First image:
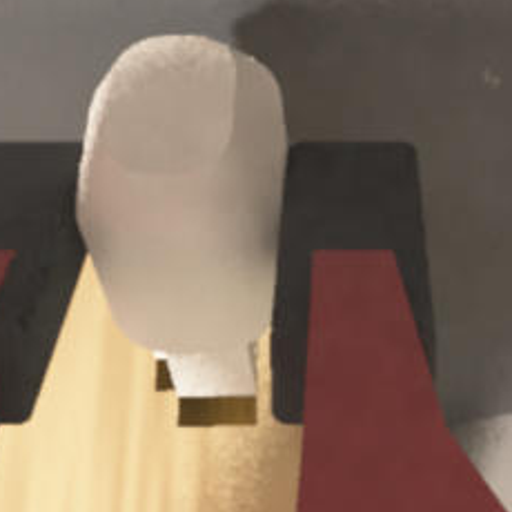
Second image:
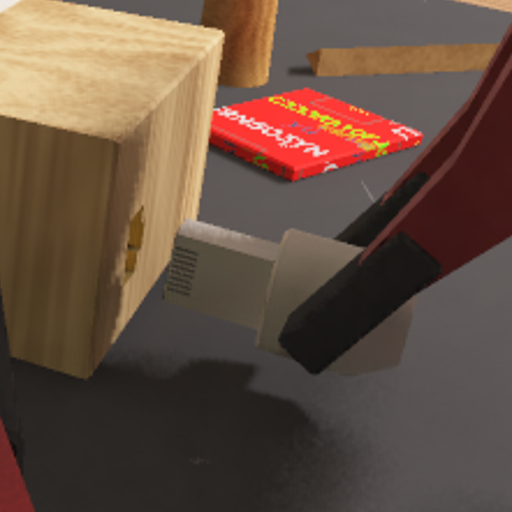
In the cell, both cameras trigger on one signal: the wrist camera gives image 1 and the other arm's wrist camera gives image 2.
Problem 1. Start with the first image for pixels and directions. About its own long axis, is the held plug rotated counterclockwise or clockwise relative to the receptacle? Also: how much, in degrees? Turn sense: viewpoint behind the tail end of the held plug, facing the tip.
Clockwise, 1 deg

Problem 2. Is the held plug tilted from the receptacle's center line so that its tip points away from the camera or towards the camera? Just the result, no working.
Towards

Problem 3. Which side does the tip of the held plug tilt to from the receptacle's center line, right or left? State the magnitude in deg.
Right, 1 deg
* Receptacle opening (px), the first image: (219, 360)
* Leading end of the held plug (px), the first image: (222, 331)
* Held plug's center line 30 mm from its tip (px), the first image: (179, 139)
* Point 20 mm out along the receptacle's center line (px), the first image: (198, 262)
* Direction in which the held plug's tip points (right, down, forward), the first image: [0.03, 0.66, 0.75]
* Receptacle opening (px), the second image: (132, 246)
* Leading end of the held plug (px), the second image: (173, 258)
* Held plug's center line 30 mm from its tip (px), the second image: (375, 318)
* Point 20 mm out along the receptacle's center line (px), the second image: (260, 280)
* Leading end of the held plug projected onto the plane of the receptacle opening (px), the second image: (131, 247)
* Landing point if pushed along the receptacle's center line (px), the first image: (228, 361)
